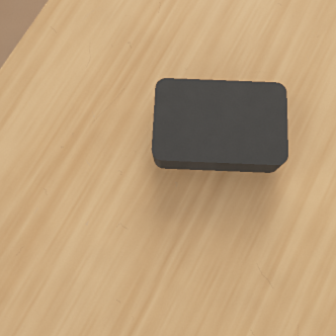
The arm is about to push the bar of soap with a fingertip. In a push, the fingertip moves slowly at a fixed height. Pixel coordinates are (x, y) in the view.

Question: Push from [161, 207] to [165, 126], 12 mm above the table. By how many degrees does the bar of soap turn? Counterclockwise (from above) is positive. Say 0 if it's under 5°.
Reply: -25
